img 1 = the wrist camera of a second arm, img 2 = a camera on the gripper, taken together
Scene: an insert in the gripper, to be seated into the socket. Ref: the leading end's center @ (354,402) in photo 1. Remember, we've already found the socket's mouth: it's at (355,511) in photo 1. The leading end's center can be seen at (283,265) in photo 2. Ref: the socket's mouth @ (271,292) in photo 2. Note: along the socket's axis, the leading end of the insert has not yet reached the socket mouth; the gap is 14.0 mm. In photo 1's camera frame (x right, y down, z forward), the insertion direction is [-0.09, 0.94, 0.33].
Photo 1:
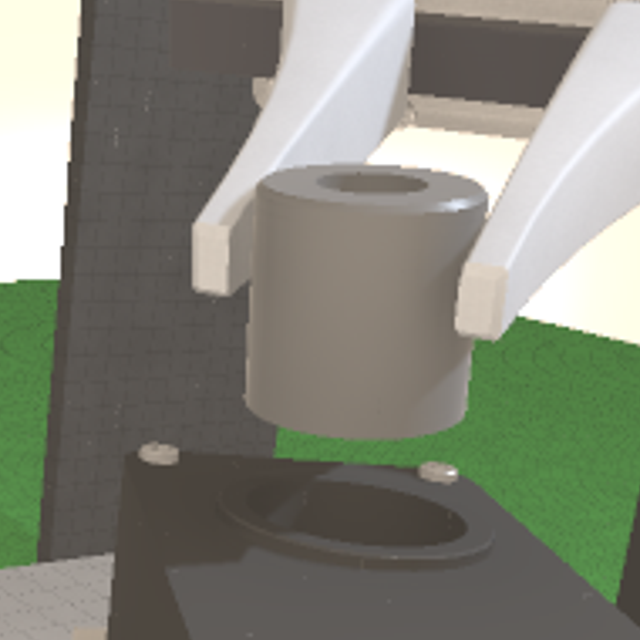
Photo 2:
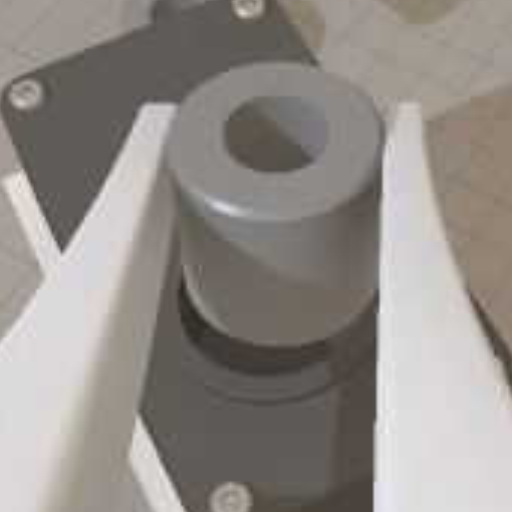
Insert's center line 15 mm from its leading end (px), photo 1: (362,293)
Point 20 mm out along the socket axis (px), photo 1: (377,366)
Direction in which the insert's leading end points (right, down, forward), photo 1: [-0.01, 0.91, 0.42]
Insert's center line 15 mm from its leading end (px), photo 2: (280,201)
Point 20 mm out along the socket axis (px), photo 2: (260,226)
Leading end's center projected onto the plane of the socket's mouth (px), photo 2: (289,309)
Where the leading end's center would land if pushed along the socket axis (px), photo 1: (339,501)

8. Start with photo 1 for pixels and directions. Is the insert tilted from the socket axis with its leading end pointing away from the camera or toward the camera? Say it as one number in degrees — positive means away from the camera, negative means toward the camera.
7

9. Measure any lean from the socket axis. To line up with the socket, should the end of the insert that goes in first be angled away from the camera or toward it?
toward

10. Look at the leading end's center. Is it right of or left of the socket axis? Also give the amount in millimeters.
2.3 mm left

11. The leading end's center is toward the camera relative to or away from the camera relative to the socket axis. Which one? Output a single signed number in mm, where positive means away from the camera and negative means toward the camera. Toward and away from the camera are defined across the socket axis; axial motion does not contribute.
3.8

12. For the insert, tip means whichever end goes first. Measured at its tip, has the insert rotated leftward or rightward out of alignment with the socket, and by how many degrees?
Rightward, 4°

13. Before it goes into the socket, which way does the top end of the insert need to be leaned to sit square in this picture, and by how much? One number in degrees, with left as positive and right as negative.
-4°

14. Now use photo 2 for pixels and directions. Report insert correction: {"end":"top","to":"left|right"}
{"end":"top","to":"left"}

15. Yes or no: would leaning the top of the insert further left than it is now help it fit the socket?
yes
